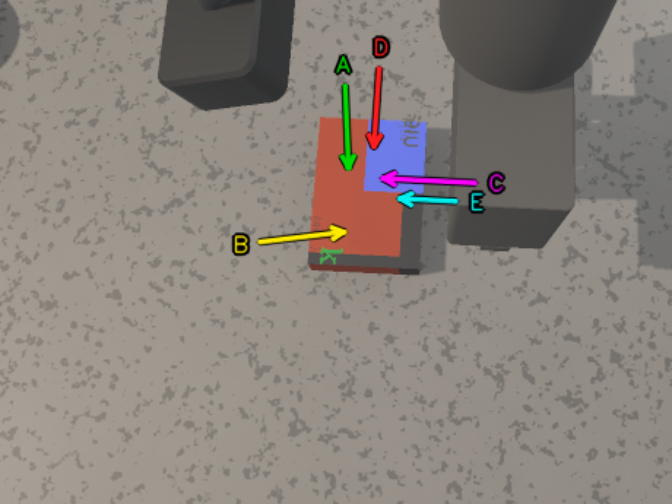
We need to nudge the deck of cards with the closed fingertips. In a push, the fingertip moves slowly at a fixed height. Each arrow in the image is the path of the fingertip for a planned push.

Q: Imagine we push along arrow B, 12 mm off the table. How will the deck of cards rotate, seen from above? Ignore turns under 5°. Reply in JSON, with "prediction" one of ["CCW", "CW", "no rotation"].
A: {"prediction": "CCW"}

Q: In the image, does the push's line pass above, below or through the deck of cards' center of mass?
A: Below it

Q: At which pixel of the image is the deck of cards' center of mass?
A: (369, 195)

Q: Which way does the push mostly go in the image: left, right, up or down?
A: right

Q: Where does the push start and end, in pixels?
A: From (259, 241) to (343, 231)
